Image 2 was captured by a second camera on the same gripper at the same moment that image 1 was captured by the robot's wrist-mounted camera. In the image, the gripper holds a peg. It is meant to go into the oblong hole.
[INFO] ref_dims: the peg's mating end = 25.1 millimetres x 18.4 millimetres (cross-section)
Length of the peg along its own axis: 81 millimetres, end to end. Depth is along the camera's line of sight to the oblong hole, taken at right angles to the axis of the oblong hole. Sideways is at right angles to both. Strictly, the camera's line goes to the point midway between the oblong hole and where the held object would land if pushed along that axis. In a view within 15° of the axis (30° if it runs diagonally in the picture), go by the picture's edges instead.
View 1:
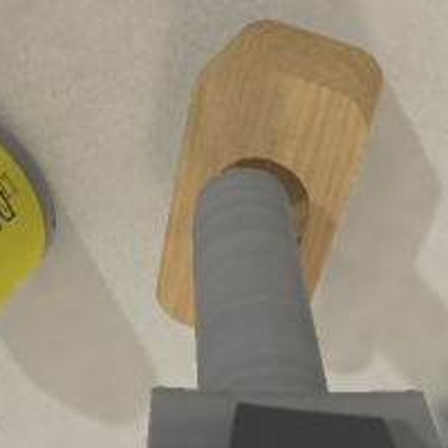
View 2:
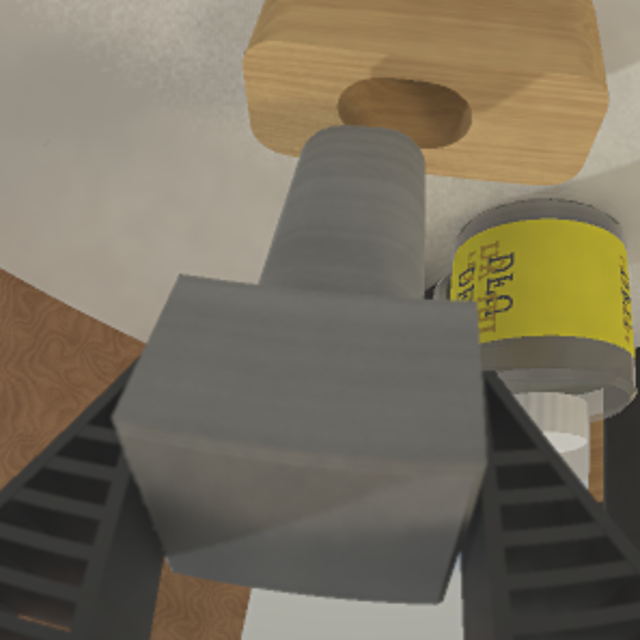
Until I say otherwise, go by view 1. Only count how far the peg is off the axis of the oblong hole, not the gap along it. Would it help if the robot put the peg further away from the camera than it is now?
Yes
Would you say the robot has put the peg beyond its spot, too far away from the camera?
No
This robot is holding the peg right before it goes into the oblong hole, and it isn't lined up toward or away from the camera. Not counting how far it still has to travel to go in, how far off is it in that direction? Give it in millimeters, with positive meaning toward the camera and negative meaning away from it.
+6 mm
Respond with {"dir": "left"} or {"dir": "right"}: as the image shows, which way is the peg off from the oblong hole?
{"dir": "left"}
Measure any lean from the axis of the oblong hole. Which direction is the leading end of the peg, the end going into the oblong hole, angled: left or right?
left
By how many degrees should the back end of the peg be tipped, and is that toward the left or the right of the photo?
22°, toward the left.
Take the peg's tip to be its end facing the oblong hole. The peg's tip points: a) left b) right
a
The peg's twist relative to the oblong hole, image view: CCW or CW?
CCW
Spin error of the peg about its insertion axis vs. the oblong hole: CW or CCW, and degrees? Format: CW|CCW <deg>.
CCW 2
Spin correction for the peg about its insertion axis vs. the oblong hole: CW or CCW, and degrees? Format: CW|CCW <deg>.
CW 2
